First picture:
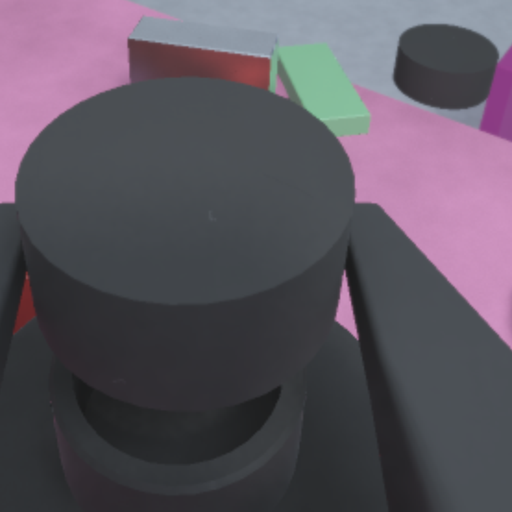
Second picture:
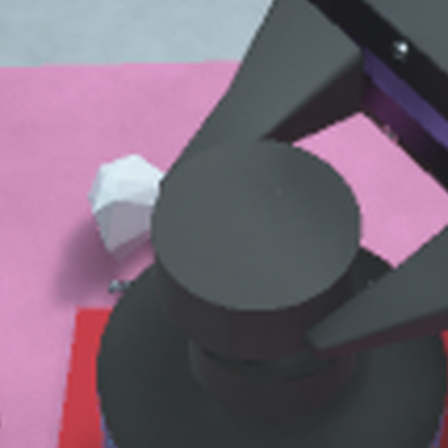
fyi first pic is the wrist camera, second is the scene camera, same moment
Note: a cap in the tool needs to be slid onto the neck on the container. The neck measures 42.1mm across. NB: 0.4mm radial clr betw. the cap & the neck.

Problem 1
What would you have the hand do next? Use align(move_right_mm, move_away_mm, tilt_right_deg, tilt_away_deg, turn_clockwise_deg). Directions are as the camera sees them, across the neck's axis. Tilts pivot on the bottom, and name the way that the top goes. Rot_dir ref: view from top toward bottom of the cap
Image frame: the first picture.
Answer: align(-1.6, -4.5, 0, 0, 0)
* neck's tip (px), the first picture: [178, 360]
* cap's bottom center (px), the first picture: [186, 272]
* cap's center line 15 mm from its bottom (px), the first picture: [185, 201]
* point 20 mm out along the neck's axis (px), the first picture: [176, 276]
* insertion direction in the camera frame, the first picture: [0.00, 0.84, 0.54]
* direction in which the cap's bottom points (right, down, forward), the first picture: [0.00, 0.84, 0.54]
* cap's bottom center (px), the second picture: [255, 275]
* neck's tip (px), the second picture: [273, 306]
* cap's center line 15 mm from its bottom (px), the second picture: [255, 238]
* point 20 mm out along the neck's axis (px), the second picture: [274, 259]
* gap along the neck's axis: 15.9 mm
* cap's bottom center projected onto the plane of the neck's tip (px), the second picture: [255, 312]
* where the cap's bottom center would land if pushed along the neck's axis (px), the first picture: [187, 337]

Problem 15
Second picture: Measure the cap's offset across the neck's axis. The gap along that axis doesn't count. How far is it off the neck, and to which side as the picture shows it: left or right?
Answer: 4.4 mm to the left
